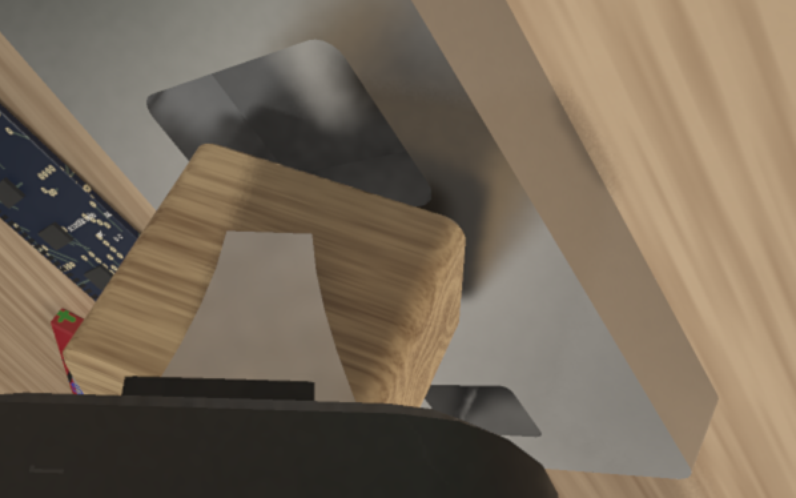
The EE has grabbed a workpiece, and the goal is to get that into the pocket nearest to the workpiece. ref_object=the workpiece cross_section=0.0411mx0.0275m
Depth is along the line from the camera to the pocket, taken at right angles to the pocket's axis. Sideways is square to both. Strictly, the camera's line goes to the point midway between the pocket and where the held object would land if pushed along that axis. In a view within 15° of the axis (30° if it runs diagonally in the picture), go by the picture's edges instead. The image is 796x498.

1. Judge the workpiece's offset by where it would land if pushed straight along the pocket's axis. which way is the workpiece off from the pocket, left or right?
right

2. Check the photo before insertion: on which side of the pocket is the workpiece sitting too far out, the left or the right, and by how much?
The right, 13.6 mm

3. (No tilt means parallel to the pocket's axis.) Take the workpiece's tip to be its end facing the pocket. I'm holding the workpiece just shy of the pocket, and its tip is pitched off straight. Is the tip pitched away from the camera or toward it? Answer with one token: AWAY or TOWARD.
TOWARD

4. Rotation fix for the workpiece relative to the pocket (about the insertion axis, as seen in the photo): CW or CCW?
CCW

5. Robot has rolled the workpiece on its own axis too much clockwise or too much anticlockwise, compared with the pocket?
clockwise

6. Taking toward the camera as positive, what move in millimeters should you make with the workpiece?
4.7 mm

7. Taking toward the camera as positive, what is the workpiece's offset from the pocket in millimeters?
-4.7 mm

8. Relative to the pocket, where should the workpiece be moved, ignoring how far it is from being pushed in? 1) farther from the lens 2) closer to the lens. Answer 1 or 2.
2

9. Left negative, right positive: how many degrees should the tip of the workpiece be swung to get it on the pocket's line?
4°

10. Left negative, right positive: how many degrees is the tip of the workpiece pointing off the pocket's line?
-4°
